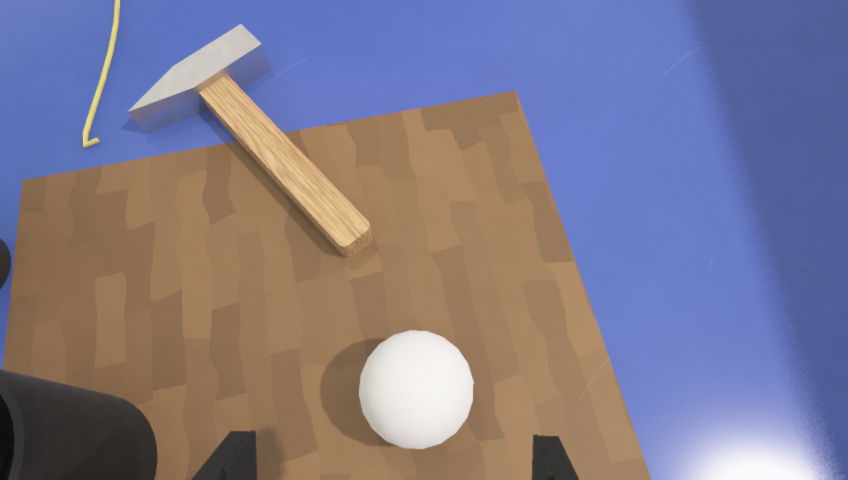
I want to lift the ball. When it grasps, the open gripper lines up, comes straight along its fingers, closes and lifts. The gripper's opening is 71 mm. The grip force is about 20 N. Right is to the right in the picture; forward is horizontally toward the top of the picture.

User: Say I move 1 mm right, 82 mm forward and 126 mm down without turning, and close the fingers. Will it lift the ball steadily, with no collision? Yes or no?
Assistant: No

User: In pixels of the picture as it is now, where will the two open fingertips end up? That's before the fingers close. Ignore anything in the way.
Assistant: (349, 305) and (480, 306)

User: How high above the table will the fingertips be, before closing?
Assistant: 36 mm

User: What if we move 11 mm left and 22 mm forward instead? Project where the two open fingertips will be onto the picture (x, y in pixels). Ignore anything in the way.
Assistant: (228, 385) and (485, 388)

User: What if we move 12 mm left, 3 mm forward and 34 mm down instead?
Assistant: (252, 461) and (474, 465)

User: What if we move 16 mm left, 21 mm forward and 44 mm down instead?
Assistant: (256, 407) and (458, 410)

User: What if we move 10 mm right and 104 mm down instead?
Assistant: (352, 471) and (514, 474)

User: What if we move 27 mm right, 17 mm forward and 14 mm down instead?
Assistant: (369, 410) and (609, 414)
